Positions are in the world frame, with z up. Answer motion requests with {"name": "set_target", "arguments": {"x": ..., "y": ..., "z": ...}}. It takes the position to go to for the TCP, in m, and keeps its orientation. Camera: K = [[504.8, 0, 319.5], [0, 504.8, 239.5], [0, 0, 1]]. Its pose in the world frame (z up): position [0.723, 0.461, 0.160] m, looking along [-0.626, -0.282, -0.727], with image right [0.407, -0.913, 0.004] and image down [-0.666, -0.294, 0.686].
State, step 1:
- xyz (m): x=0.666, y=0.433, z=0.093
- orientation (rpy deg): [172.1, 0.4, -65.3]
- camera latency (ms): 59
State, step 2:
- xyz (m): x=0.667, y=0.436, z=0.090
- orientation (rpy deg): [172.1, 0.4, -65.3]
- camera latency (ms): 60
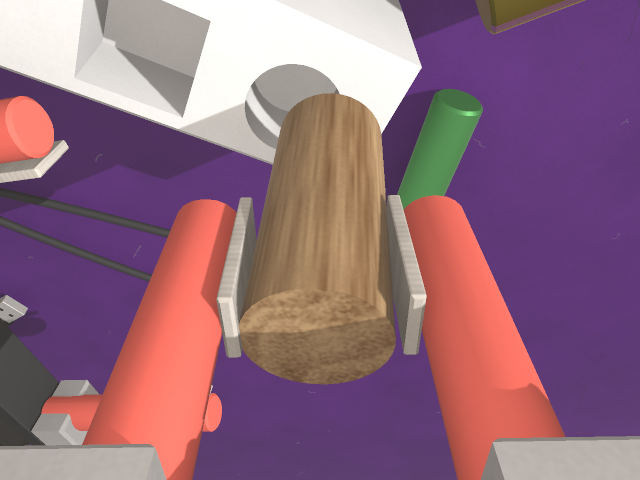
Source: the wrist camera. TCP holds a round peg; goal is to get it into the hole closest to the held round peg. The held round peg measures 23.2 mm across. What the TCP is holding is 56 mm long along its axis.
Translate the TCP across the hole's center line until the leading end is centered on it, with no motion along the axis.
{"name": "set_target", "arguments": {"x": 0.665, "y": 0.444, "z": 0.090}}

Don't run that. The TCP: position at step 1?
x=0.666, y=0.433, z=0.093

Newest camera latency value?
60 ms
